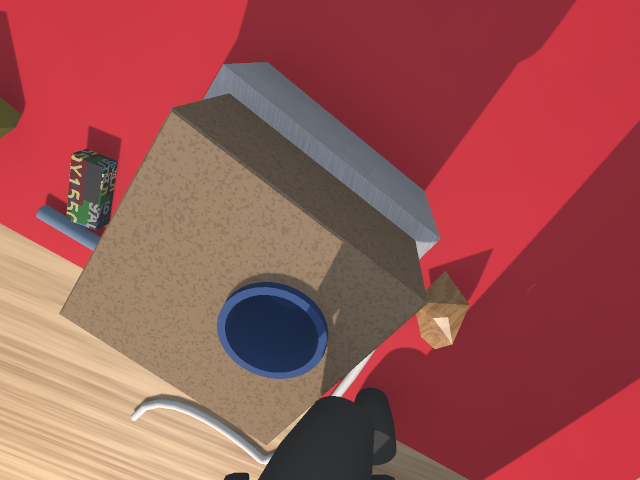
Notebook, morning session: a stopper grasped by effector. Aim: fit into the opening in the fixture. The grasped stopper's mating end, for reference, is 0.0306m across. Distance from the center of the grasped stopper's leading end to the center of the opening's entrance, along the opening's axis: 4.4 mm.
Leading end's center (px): (341, 422)
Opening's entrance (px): (271, 335)
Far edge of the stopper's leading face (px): (335, 444)
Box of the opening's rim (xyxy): [225, 295, 318, 372]
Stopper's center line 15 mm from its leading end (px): (327, 459)
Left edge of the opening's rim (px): (225, 324)
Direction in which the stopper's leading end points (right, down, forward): [0.35, -0.37, 0.86]
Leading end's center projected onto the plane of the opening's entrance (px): (342, 412)
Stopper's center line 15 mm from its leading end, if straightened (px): (337, 462)
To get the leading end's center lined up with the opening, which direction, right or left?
Left
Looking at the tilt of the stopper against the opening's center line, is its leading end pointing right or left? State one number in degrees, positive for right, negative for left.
+13
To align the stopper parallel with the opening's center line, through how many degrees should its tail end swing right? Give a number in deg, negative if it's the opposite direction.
+13
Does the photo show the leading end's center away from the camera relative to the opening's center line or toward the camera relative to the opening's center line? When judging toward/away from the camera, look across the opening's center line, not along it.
Away
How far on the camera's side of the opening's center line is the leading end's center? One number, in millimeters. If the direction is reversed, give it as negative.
-26
